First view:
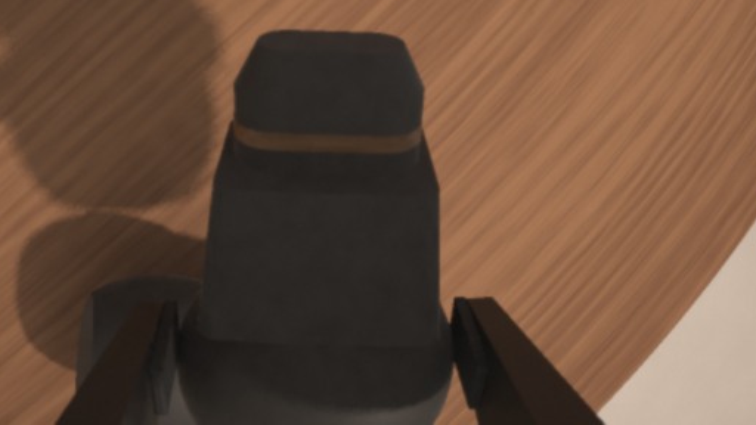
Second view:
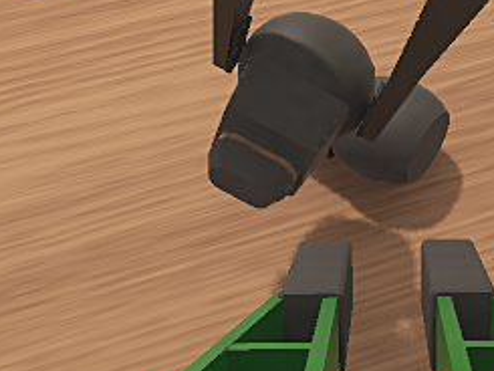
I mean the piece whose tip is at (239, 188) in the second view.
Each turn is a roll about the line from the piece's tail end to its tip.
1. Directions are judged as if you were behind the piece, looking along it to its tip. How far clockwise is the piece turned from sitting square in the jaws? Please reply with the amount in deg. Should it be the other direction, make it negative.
-3
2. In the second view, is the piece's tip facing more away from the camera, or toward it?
toward
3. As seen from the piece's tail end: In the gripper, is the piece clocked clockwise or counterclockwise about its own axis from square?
counterclockwise
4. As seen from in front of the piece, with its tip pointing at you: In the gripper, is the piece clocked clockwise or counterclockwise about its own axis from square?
clockwise
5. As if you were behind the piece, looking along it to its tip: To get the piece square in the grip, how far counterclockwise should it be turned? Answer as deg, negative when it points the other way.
-3
